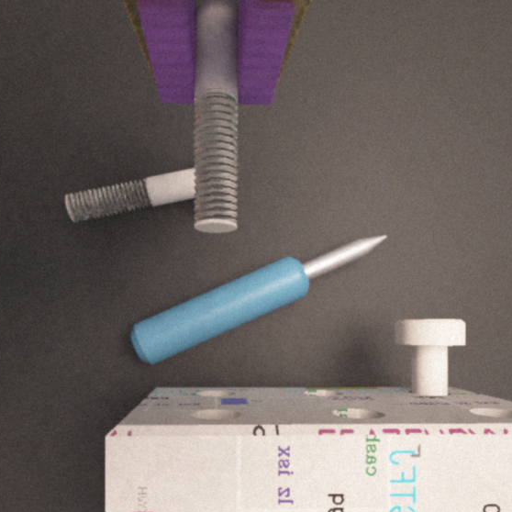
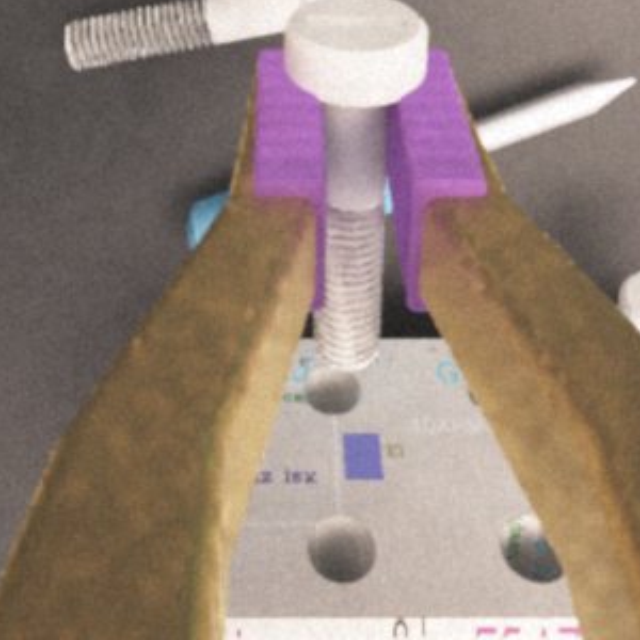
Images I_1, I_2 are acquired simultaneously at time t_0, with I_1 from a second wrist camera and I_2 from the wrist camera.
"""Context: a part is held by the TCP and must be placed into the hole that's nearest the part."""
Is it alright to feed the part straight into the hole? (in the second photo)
No. Move the part 1.0 mm toward the camera. Then push it straight in.
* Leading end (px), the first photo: [215, 228]
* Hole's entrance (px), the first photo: [215, 414]
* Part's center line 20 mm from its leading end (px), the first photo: [216, 116]
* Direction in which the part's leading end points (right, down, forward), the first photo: [0.00, 1.00, -0.01]
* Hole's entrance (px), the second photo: [341, 548]
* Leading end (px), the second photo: [346, 345]
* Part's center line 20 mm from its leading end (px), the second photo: [350, 208]
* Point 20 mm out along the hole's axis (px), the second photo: [345, 434]
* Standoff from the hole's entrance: 33.1 mm
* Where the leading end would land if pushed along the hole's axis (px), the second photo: [341, 541]
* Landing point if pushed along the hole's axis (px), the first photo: [215, 413]
